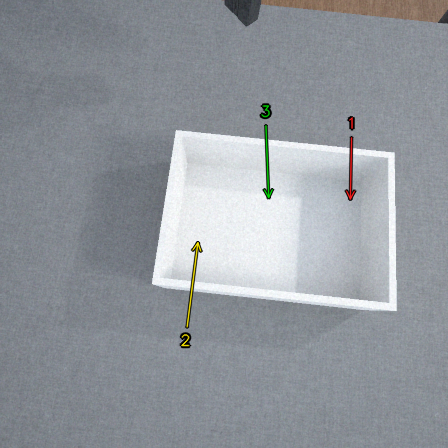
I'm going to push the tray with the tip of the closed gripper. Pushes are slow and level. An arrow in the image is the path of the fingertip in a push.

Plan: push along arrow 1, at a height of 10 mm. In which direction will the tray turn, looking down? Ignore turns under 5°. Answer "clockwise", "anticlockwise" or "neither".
clockwise
